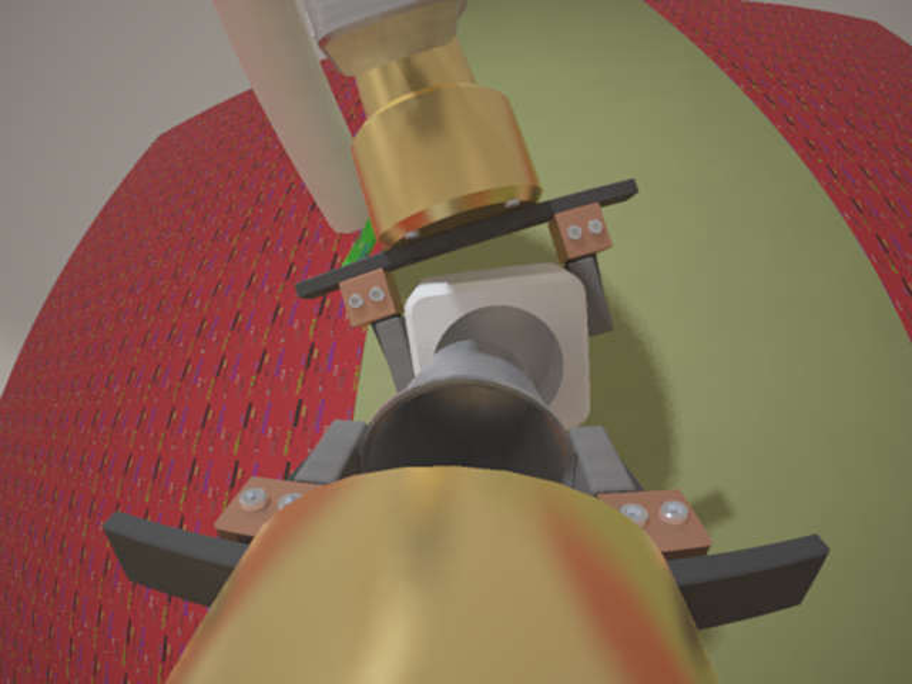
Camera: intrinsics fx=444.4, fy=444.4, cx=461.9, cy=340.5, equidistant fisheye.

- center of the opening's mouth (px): x=498, y=370
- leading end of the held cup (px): x=474, y=394
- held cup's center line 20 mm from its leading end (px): x=471, y=422
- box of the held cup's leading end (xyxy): [417, 340, 531, 444]
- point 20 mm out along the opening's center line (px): x=502, y=394
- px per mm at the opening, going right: 3.1
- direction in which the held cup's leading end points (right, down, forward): [0.07, -0.28, 0.96]
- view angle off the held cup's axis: 23°
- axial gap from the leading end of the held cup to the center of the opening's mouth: 3 mm
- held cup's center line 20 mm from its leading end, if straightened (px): x=474, y=422
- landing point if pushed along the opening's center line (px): x=474, y=390

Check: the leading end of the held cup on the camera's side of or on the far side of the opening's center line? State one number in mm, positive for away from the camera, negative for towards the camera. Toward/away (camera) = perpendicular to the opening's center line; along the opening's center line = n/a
6

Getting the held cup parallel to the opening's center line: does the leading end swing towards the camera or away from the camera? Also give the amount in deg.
0°
